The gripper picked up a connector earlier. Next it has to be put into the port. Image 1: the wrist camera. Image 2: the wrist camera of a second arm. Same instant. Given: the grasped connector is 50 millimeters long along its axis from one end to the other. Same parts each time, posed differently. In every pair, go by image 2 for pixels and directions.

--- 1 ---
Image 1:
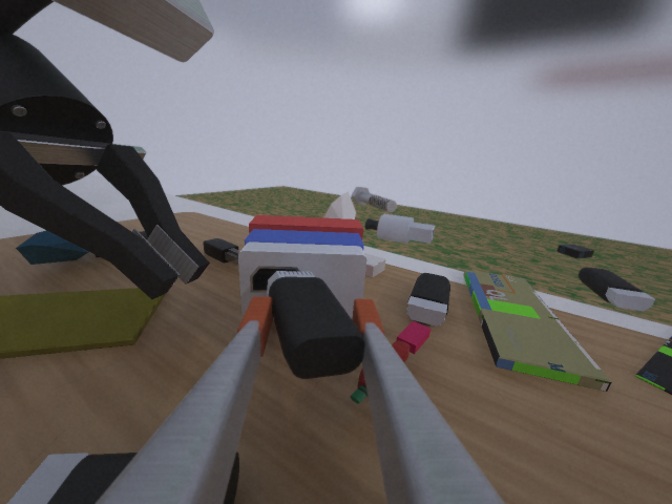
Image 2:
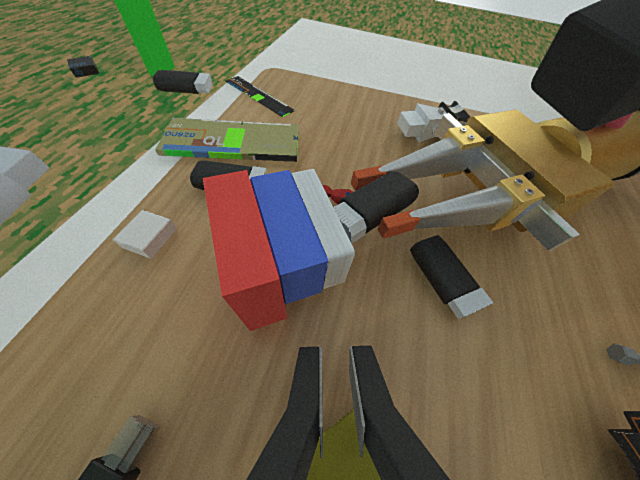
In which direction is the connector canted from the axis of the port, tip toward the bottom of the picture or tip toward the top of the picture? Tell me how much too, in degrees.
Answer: Down, 15°
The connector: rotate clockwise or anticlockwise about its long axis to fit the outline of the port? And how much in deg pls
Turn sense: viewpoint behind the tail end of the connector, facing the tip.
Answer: Anticlockwise, 7°
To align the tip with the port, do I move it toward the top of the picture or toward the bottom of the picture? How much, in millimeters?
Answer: Down, 6.3 mm
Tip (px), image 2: (338, 225)
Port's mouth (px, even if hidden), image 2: (337, 238)
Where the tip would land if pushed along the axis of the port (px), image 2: (332, 226)

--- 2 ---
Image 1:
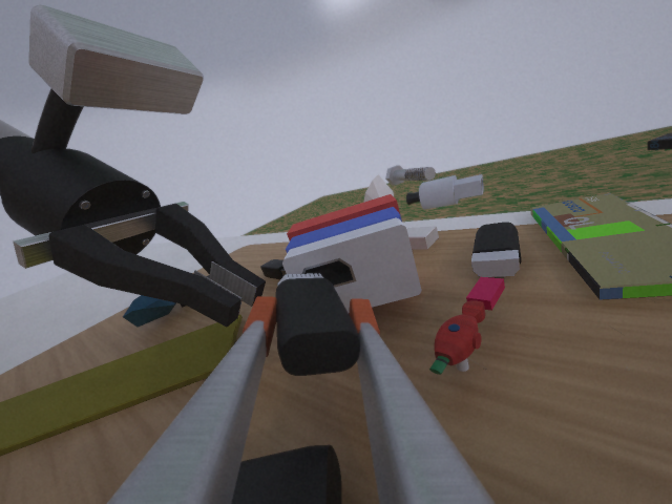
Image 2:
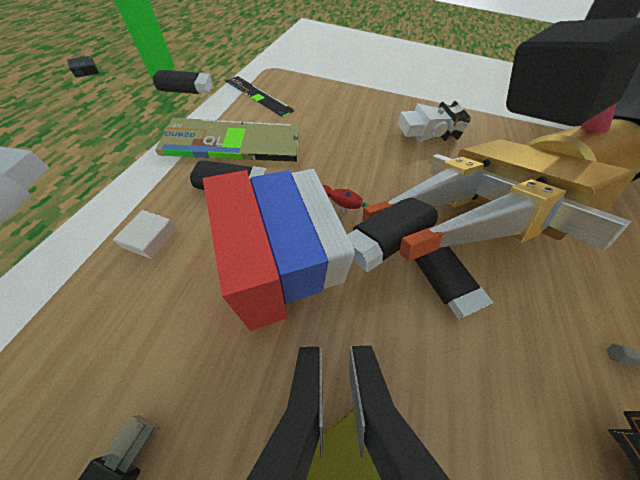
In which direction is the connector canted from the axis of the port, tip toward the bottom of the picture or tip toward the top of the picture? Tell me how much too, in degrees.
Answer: Down, 13°
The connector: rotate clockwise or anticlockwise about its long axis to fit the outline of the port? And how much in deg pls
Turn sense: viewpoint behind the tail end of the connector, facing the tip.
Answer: Anticlockwise, 21°
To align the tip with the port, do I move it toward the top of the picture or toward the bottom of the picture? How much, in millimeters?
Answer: Up, 9.2 mm
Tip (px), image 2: (351, 253)
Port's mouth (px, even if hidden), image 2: (337, 238)
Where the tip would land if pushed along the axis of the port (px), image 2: (345, 254)

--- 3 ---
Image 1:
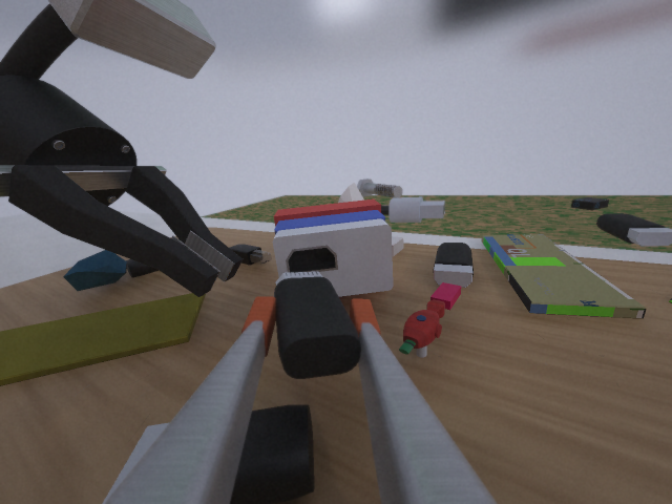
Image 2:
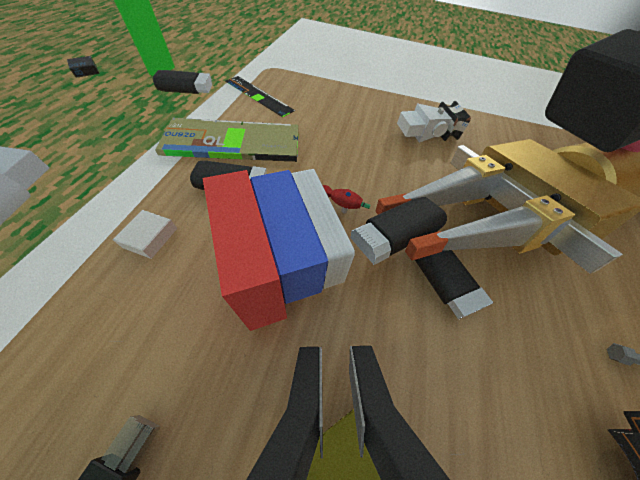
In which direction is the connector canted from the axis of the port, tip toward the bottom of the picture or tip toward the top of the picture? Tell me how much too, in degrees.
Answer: Down, 8°
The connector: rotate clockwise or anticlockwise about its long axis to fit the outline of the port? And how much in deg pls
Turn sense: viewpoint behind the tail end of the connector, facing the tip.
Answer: Anticlockwise, 9°
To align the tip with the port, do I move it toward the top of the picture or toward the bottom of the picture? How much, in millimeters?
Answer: Up, 7.0 mm
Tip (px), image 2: (362, 245)
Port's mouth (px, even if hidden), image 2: (337, 238)
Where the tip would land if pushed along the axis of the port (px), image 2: (339, 251)

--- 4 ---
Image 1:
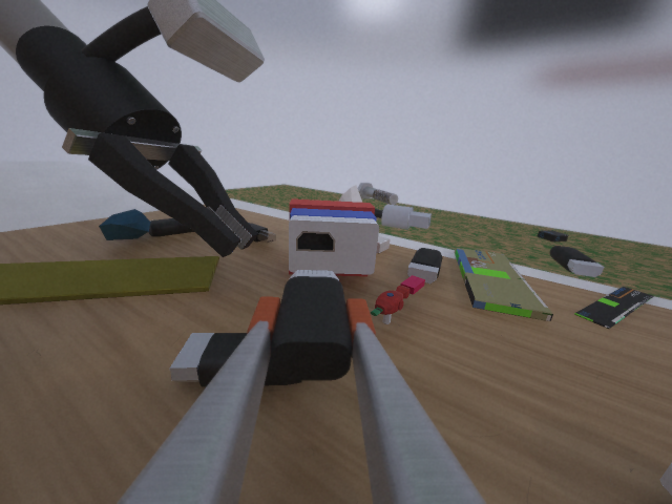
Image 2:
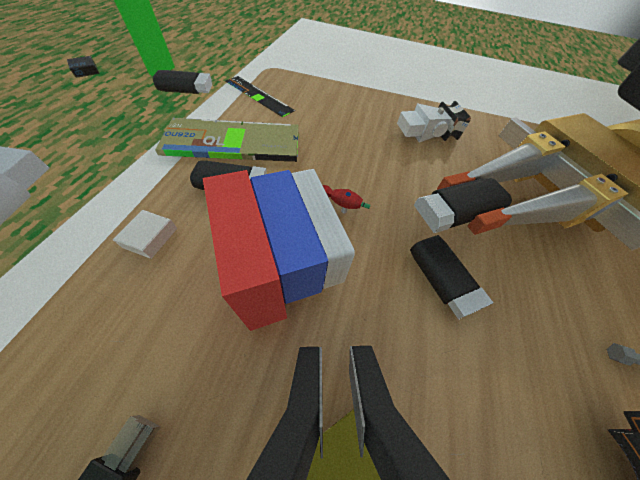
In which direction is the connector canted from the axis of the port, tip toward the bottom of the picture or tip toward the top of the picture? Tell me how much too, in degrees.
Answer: 0°
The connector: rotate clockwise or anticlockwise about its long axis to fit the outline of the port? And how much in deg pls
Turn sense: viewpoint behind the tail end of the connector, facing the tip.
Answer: 0°
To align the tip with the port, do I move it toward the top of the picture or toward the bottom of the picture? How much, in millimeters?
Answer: 0.0 mm
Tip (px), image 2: (427, 213)
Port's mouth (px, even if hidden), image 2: (337, 238)
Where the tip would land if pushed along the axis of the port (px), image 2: (337, 238)
